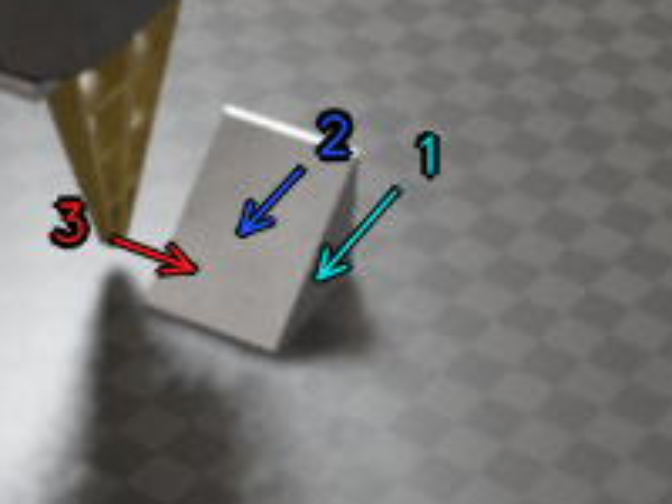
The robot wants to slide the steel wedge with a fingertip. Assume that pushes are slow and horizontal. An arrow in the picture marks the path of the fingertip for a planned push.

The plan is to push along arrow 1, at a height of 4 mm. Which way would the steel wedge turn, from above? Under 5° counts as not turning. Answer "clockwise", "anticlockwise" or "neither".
clockwise
